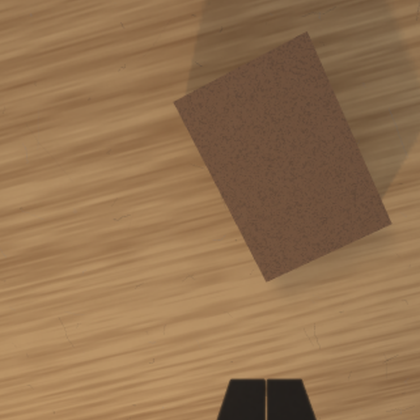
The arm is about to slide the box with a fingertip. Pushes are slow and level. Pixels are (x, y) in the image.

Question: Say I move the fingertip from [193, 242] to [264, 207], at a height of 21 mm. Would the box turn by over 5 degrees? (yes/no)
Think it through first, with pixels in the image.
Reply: In the image, it goes mostly right.
The center of mass is at [283, 159].
The push's line passes below the center of mass.
Pushing right, below the center of mass, turns it counterclockwise.
Answer: yes
